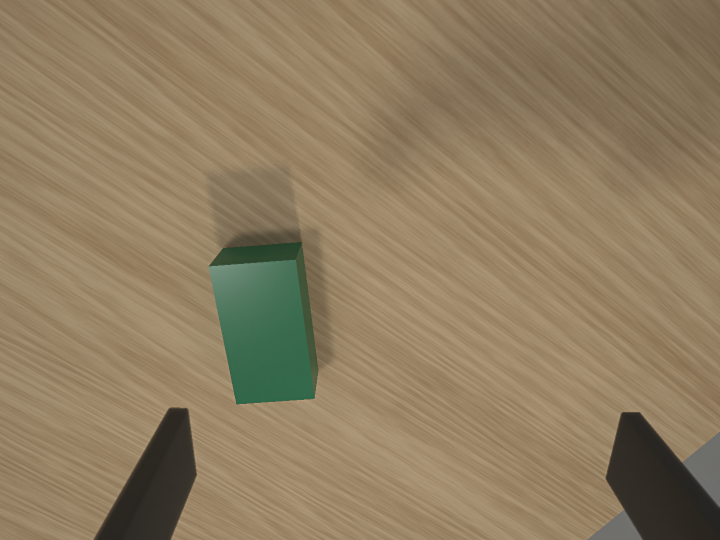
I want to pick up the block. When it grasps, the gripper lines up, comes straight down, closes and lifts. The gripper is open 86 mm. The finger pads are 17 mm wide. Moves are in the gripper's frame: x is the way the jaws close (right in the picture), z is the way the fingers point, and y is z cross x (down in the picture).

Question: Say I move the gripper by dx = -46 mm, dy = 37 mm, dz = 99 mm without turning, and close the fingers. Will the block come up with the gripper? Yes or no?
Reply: Yes

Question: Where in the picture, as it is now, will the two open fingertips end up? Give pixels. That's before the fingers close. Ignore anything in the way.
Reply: (164, 350) and (371, 353)

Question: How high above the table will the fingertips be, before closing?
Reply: 18 mm
